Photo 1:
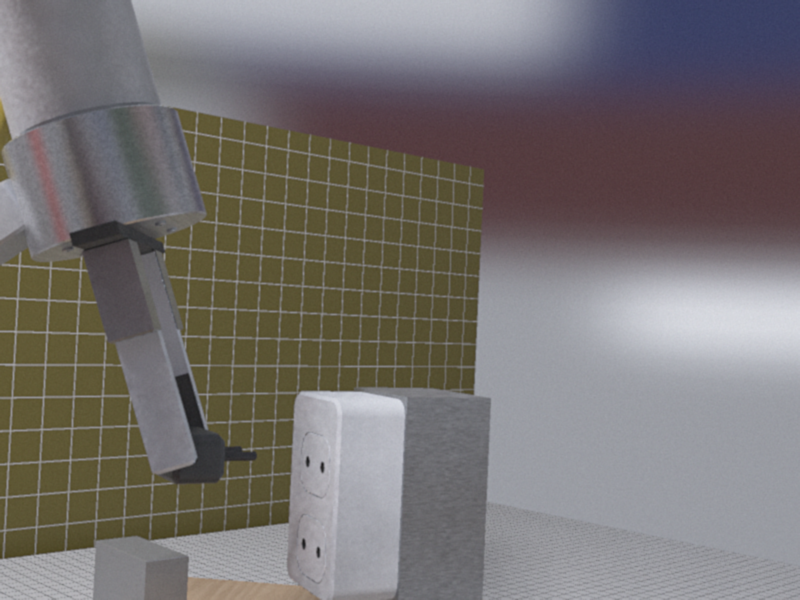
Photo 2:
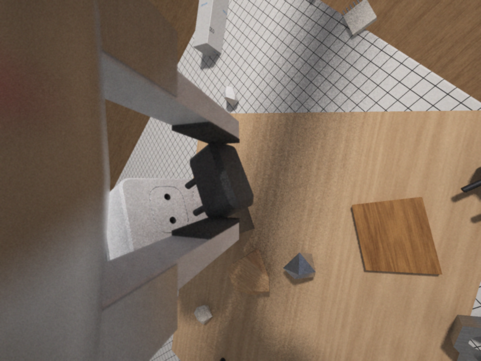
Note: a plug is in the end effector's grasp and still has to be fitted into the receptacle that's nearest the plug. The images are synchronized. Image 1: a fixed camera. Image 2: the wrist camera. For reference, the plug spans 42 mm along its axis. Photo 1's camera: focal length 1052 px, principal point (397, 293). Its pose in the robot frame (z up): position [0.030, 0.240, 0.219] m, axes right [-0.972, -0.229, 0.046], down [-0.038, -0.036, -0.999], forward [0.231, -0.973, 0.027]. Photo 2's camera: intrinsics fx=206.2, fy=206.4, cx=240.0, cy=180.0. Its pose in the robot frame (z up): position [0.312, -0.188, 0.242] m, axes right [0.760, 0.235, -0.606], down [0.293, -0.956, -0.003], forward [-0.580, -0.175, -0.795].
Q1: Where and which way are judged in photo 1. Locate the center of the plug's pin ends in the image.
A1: (248, 453)

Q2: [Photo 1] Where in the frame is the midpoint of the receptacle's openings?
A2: (314, 464)

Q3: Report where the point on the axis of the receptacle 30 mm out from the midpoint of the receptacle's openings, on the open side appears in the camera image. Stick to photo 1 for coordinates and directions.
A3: (255, 465)

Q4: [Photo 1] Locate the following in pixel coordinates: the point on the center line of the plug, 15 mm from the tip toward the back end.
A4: (218, 453)

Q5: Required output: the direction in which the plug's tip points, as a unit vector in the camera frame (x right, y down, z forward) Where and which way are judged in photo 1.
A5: [0.87, 0.05, 0.48]

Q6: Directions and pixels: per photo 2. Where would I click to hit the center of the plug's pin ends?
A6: (191, 199)

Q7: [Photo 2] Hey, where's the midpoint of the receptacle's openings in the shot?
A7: (170, 208)

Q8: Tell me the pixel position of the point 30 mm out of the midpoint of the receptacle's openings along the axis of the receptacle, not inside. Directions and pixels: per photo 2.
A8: (193, 194)

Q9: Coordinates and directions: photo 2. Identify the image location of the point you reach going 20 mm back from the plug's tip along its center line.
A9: (210, 187)

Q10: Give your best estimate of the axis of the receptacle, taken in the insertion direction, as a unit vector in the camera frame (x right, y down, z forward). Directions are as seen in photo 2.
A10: [-0.73, 0.39, 0.56]

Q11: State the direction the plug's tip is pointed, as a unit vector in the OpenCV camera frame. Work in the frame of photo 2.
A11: [-0.72, 0.43, 0.55]

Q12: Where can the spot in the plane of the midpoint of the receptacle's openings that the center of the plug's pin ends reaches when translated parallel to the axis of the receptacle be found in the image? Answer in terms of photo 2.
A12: (165, 214)

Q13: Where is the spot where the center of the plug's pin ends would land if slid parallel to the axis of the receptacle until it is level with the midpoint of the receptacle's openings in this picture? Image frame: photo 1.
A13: (312, 452)

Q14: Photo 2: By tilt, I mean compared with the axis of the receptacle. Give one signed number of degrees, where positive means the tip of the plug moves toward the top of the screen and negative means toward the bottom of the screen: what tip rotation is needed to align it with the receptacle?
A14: 2

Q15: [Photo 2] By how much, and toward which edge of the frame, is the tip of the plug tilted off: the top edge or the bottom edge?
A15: 2° toward the bottom edge

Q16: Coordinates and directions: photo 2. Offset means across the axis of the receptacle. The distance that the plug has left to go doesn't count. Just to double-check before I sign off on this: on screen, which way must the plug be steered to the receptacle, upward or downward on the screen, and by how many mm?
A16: Upward, 2 mm

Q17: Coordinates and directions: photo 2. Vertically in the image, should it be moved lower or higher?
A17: Higher

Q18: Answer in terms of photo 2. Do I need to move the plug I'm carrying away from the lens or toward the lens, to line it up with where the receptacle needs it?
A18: I need to move it away from the lens.

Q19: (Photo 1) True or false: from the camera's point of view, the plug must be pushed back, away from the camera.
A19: False
